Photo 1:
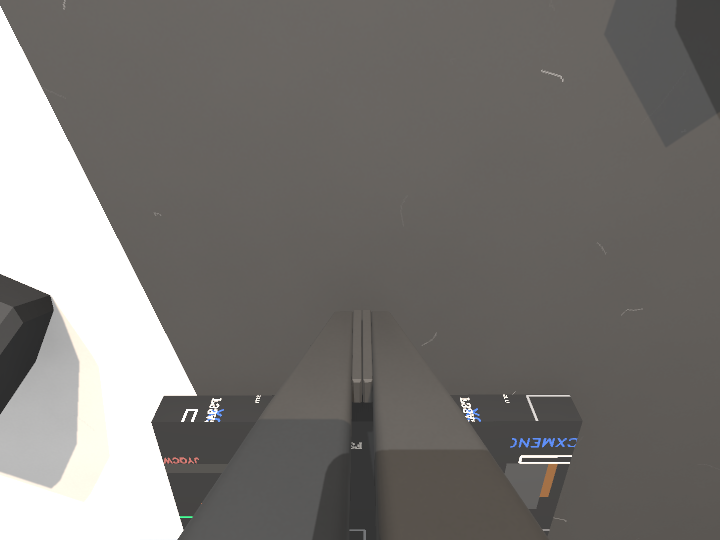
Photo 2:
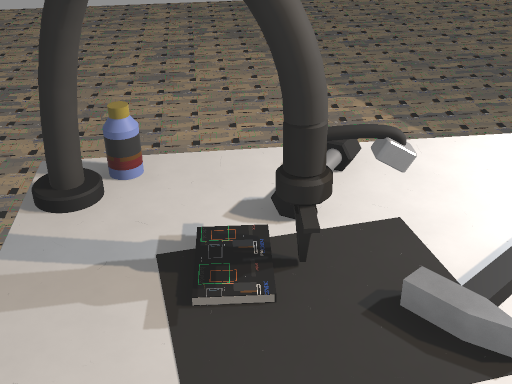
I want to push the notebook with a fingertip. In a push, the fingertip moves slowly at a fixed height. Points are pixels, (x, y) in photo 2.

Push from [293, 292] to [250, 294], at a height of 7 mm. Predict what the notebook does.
It slides, and turns clockwise by about 15° (seen from above).
